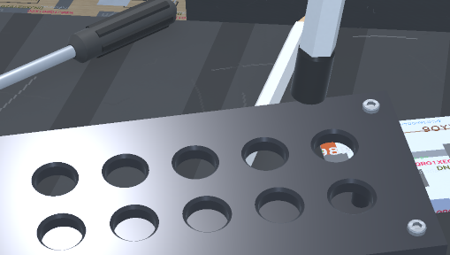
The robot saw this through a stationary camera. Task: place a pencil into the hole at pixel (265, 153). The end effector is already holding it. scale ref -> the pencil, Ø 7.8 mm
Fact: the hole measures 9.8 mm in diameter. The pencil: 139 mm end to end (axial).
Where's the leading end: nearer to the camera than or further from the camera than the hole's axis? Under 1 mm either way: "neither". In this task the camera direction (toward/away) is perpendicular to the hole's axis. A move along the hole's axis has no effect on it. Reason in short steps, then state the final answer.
Leading end at [307, 96], hole at [265, 153]
Gap along the axis ≈ 29.1 mm
Pushed straight in, it lands at [301, 188]
Its miss has a component of 32.3 px nearer to the camera
Scale that way ≈ 3.03 px/mm
Offset = 32.3 / 3.03 = 10.7 mm
=> Nearer
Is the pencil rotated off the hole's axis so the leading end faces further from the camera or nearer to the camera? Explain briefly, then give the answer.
If it were straight, the pencil would be seen about 47° from end-on
It's seen about 50° from end-on
Its tail end leans 50 - 47 = 3° further from the camera, so its leading end points nearer to the camera
=> Nearer
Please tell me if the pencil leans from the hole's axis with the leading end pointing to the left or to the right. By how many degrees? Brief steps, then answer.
Leading end at [307, 96]
20 mm back along its center line: [322, 23]
If it were straight, that would be at [312, 25]
The difference has a component of 9.7 px to the right
At about 4.87 px/mm, that's 9.7 / 4.87 = 2.0 mm
Its tail end leans asin(2.0 / 20) = 6° that way, so its leading end points to the left
=> 6 deg left
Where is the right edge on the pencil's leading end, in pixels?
[320, 97]
